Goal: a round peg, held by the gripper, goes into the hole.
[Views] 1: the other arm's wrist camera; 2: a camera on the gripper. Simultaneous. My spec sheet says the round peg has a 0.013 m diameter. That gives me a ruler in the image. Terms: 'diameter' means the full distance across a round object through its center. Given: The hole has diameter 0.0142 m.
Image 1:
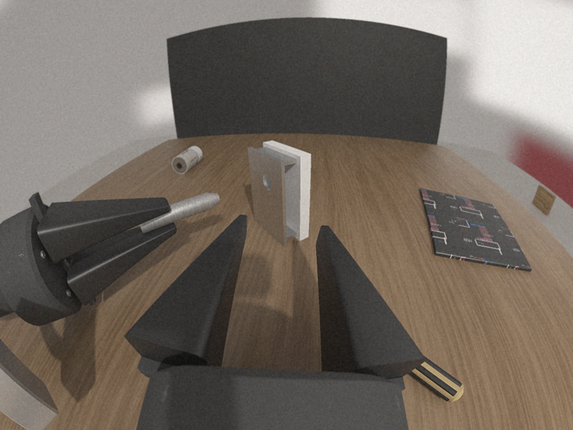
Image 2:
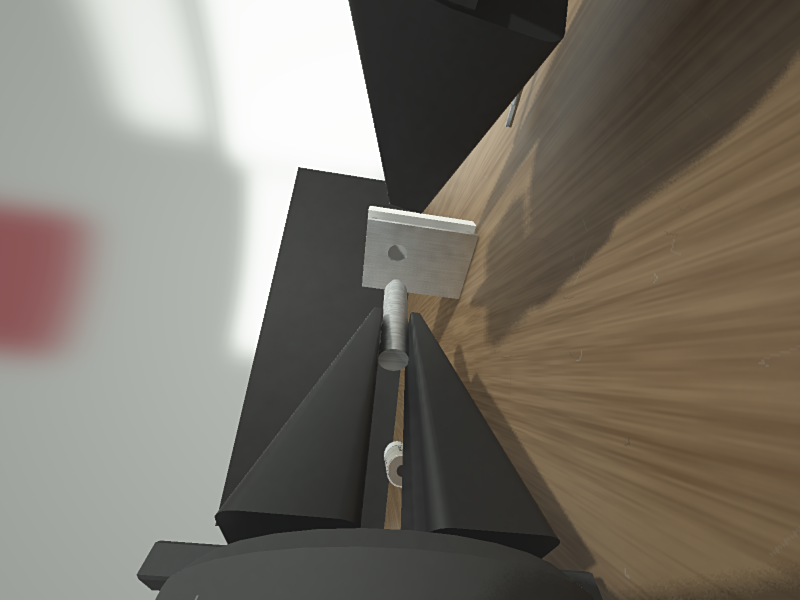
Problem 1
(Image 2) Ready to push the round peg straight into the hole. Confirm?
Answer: Yes. It's lined up and straight, so slide it straight in.
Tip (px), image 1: (218, 197)
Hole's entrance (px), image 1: (267, 182)
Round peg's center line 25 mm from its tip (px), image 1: (187, 208)
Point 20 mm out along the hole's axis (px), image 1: (246, 188)
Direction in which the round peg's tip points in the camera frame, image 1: [0.82, -0.32, 0.48]
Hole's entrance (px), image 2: (397, 253)
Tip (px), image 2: (396, 284)
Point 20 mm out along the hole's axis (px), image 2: (396, 266)
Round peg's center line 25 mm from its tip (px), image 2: (395, 308)
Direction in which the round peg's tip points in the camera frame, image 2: [0.01, -0.56, 0.83]
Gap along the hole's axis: 44.3 mm
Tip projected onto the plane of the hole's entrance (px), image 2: (397, 253)
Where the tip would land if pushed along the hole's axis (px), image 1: (267, 182)
